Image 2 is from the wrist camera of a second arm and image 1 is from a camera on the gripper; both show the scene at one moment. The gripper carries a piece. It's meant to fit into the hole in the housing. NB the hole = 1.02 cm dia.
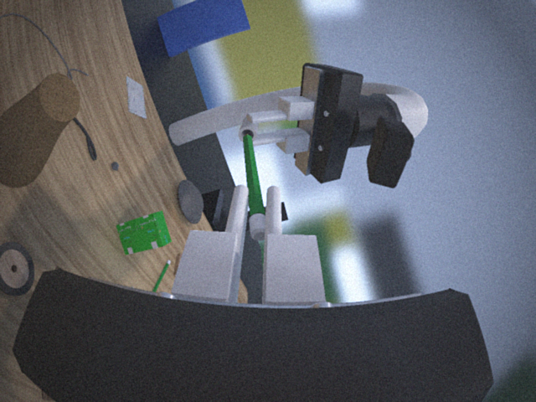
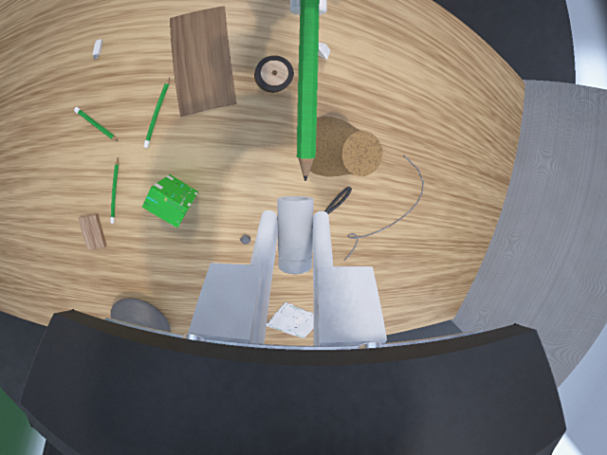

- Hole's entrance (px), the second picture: (295, 198)
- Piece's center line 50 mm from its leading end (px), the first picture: (250, 167)
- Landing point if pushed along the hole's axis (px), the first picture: (247, 130)
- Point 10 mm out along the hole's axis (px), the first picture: (246, 140)

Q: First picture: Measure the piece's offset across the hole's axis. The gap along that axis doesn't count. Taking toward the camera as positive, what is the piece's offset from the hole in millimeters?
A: 3.9 mm

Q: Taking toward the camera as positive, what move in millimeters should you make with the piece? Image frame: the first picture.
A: -3.9 mm

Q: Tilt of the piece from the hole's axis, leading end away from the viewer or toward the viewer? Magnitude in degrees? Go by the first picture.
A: Away, 2.8°

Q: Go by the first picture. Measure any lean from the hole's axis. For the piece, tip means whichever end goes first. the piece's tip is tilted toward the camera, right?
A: no
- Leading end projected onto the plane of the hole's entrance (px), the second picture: (305, 198)
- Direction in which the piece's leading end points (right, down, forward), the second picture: [-0.02, 0.90, 0.43]
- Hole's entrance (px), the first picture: (247, 135)
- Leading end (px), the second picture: (305, 180)
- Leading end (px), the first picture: (246, 134)
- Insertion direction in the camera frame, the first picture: [0.02, -0.67, 0.74]
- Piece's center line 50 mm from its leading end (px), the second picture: (308, 57)

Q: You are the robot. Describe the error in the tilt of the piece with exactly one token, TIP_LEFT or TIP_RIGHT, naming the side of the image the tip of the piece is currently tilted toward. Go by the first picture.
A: TIP_LEFT
